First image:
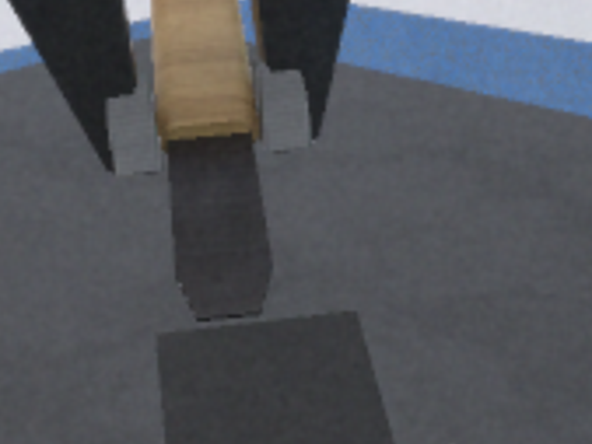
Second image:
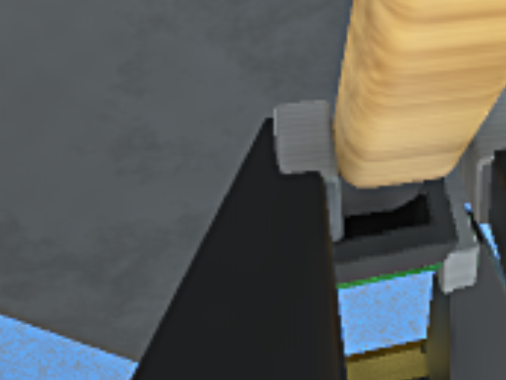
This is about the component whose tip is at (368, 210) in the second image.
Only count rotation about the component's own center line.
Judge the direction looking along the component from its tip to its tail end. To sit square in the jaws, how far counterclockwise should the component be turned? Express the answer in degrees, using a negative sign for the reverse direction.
2
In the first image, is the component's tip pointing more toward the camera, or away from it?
toward
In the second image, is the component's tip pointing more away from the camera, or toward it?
away
